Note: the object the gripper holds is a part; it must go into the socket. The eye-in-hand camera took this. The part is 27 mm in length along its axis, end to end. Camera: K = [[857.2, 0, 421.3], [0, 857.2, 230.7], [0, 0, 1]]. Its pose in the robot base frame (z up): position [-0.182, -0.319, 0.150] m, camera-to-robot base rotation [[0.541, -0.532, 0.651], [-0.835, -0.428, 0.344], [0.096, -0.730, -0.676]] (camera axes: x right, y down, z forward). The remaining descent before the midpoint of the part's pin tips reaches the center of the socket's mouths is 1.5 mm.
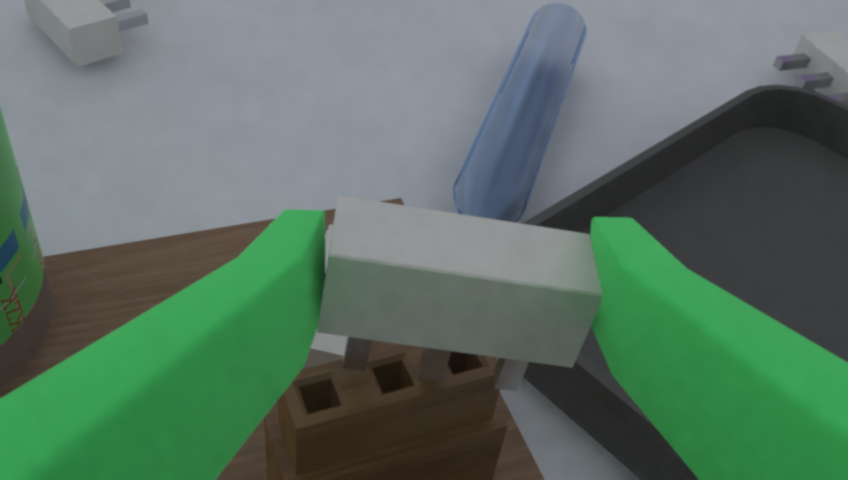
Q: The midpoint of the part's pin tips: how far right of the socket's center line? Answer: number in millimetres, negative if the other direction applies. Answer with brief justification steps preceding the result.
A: Lower end at (430, 371), socket at (393, 373)
Gap along the axis ≈ 1.5 mm
Pushed straight in, it lands at (429, 376)
Its miss has a component of 36.9 px right
Scale that way ≈ 6.34 px/mm
Offset = 36.9 / 6.34 = 5.8 mm
Answer: 5.8
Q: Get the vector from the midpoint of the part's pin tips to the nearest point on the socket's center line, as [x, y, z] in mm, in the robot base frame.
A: [-3.0, 5.0, 0.0]
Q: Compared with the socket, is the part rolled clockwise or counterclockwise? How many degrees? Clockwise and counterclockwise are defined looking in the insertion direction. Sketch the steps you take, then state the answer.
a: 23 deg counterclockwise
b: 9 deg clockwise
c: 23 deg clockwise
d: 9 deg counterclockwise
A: Across its lower end, its midline runs from (343, 359) to (516, 382)
Matched to the socket, that would run from (347, 387) to (507, 356)
So it's rolled about 23° clockwise
Answer: c
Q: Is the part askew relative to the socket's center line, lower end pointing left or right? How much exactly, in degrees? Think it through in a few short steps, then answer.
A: Lower end at (430, 371)
20 mm back along its center line: (457, 278)
If it were straight, that would be at (445, 283)
The difference has a component of 11.7 px right
At about 7.07 px/mm, that's 11.7 / 7.07 = 1.7 mm
Its back end leans asin(1.7 / 20) = 5° that way, so its lower end points left
Answer: 5 deg left
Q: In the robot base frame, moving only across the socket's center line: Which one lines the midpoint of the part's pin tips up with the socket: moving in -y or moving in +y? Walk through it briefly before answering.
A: Move right ≈ -5.8 mm, along [0.45, -0.89, 0.00]
Move away from the camera ≈ -0.4 mm, along [0.89, 0.45, 0.00]
y: -5.8 × -0.89 + -0.4 × 0.45 = 5.0 mm
Answer: +y
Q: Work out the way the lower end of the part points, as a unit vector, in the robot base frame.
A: [-0.09, 0.04, -0.99]
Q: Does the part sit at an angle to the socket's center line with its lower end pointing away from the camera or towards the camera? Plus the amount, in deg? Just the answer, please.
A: 4 deg towards
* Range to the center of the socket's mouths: 13.7 cm
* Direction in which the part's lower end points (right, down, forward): [-0.18, 0.76, 0.63]
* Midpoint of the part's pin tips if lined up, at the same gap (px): (393, 368)
